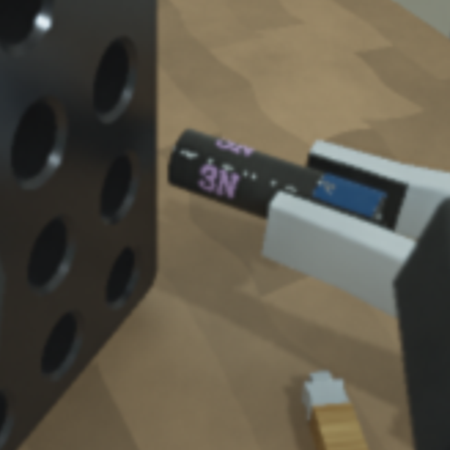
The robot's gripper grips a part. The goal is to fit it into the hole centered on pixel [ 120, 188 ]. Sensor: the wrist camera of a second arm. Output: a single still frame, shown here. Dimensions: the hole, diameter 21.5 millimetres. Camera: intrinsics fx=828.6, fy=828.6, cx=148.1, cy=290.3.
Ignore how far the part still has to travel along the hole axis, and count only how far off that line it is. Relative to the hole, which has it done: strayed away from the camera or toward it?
away
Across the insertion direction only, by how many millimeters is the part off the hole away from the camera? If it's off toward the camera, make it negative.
+25.3 mm
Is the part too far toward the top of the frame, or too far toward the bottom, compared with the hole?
Too far toward the top
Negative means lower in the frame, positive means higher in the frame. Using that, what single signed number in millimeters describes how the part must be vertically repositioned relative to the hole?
-15.9 mm
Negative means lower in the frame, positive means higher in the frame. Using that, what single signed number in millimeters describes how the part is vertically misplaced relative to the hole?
+15.9 mm
